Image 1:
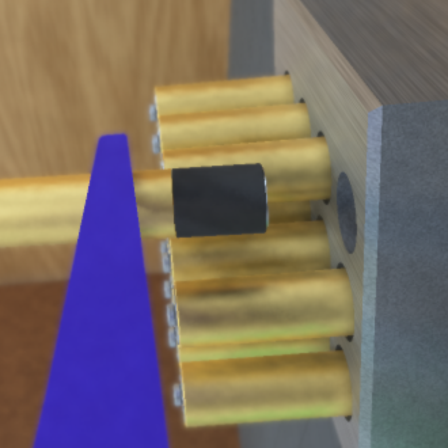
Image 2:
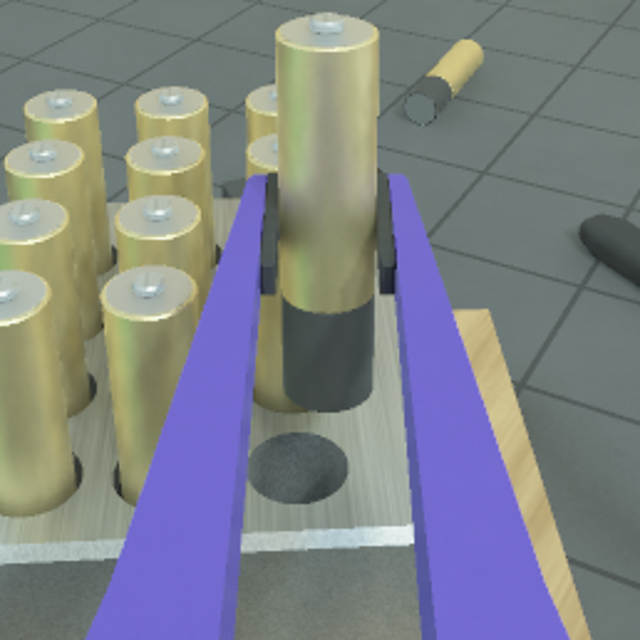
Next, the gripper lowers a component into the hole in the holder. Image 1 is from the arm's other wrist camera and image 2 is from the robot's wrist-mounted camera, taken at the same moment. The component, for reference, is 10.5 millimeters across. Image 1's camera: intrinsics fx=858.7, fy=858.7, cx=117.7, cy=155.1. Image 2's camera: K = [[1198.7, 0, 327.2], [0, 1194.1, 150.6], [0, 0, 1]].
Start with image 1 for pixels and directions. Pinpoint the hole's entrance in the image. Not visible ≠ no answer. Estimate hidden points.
(346, 212)
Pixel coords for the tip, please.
(264, 197)
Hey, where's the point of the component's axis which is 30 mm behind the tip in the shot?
(65, 209)
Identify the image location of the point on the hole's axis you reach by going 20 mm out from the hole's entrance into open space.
(213, 223)
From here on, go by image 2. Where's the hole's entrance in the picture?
(297, 467)
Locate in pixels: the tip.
(328, 387)
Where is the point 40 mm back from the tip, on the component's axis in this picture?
(327, 66)
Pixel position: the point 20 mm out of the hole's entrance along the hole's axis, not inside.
(295, 333)
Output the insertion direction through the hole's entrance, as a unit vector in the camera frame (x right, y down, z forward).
[0.00, 0.88, 0.47]
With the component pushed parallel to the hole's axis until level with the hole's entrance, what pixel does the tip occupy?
(328, 466)
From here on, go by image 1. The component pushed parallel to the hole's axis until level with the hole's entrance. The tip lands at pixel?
(346, 191)
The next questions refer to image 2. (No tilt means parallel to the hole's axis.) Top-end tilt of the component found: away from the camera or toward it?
The top end is tilted 3° away from the camera.
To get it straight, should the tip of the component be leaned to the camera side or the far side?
Lean it 3° to the far side.
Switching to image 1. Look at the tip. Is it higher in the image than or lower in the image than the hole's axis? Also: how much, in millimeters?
Higher, 3.2 mm
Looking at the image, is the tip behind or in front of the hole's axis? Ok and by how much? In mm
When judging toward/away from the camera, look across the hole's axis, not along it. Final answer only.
In front, 1.9 mm
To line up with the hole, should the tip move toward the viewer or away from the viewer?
Away
